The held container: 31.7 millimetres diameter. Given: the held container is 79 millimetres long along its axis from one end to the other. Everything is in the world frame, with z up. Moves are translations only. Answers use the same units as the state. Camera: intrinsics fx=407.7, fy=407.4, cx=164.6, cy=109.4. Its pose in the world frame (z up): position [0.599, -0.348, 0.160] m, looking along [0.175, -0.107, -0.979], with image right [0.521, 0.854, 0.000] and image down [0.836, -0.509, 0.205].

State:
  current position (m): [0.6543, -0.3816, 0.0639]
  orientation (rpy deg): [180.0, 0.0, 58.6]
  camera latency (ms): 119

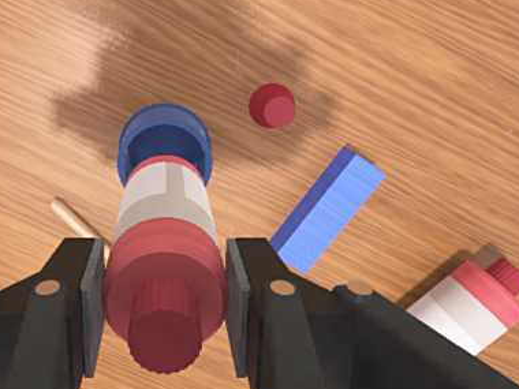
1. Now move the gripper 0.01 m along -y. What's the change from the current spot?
[0.0000, -0.0100, 0.0000]
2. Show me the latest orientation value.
[180.0, 0.0, 58.6]
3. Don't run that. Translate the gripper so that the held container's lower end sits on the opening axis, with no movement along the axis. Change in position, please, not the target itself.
[-0.0020, 0.0010, 0.0000]
